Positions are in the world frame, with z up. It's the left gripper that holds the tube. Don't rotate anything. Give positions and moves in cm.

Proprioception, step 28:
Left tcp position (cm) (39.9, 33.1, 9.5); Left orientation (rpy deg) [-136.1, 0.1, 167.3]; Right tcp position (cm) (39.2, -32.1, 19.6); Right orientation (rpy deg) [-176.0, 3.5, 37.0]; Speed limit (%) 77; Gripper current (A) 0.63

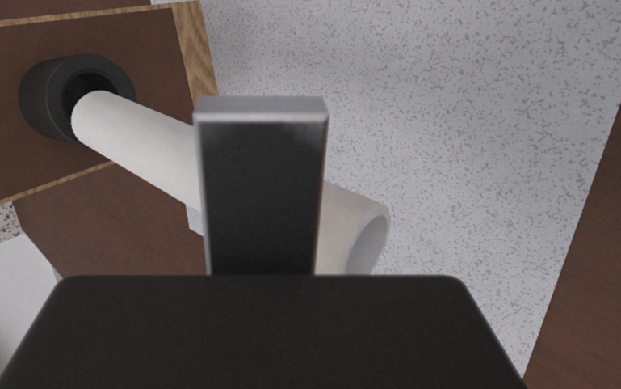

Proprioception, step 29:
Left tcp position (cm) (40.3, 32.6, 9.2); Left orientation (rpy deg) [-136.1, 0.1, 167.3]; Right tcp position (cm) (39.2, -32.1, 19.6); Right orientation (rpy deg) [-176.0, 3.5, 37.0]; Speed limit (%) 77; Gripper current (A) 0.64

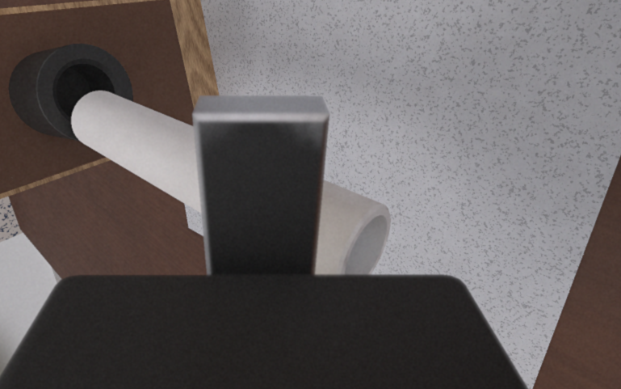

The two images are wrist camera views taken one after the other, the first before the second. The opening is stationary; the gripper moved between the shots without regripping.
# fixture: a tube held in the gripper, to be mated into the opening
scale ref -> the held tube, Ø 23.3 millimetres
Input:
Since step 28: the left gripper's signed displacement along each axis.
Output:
(0.4, -0.5, -0.3)
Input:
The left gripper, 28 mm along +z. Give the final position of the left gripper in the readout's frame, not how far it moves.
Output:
(40.3, 32.6, 12.0)
